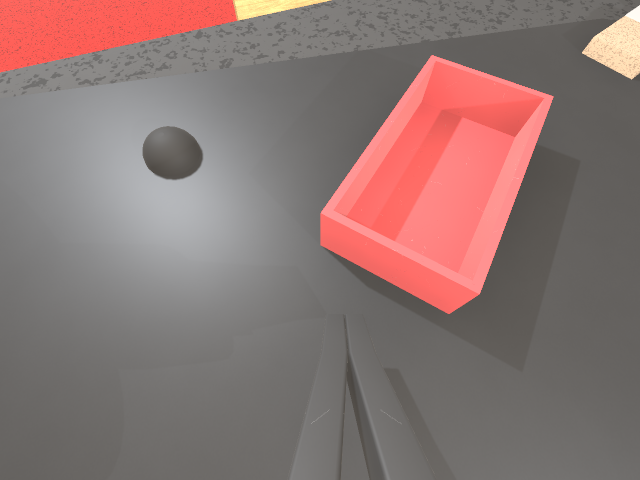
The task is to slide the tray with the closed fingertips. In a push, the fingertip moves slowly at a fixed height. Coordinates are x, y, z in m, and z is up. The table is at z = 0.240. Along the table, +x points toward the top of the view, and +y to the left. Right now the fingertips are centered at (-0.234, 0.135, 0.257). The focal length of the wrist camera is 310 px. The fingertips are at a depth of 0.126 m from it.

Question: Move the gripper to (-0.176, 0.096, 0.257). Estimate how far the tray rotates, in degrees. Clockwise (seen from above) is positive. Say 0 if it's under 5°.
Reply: 0

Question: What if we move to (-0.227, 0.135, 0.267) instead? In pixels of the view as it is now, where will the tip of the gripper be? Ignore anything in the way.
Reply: (345, 304)
